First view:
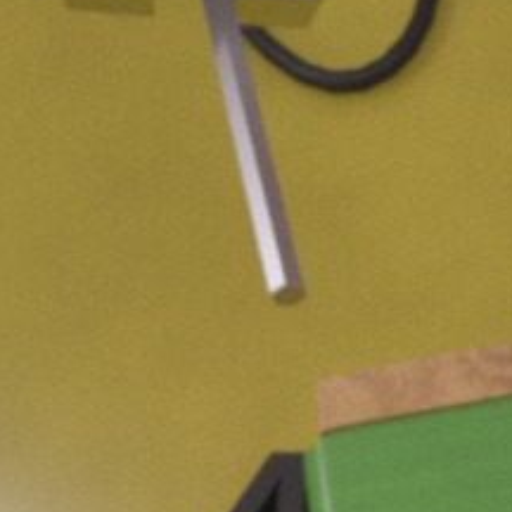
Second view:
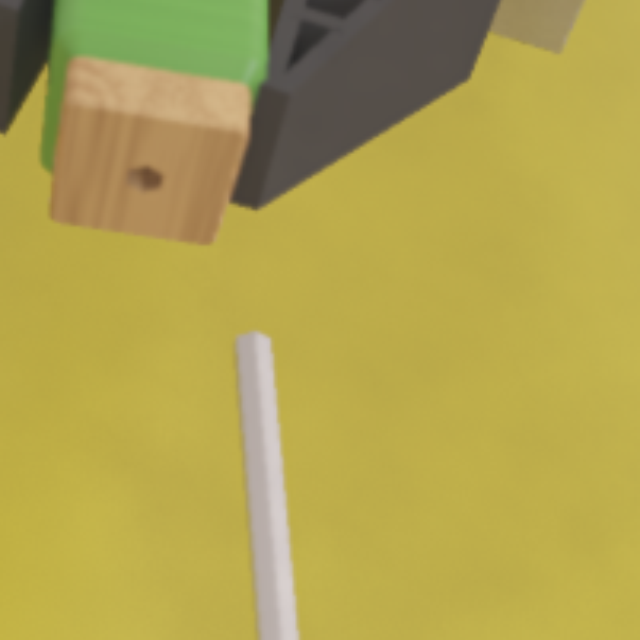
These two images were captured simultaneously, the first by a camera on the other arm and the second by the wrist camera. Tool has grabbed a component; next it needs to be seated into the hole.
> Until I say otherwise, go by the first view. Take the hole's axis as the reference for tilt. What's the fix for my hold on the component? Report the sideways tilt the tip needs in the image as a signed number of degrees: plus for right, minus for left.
-5°
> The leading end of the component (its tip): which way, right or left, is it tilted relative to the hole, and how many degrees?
Right, 5°
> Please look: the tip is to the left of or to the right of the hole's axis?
Left
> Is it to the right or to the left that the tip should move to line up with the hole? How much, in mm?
Right, 11 mm
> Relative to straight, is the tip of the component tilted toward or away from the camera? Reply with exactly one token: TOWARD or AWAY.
AWAY
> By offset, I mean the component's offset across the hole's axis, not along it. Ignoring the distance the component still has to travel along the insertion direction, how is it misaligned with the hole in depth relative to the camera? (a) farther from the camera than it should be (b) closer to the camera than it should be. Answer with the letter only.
a
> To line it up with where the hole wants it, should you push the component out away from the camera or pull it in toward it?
Pull in
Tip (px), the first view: (289, 295)
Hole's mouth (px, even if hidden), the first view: (430, 418)
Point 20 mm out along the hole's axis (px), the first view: (399, 247)
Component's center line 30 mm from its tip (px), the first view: (235, 75)
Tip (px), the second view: (251, 341)
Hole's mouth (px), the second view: (144, 179)
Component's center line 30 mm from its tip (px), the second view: (276, 634)
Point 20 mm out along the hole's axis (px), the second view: (133, 353)
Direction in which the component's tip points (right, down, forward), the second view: [-0.06, -0.90, 0.44]
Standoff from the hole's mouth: 17 mm
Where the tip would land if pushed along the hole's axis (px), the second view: (255, 198)
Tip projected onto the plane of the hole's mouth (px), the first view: (307, 443)
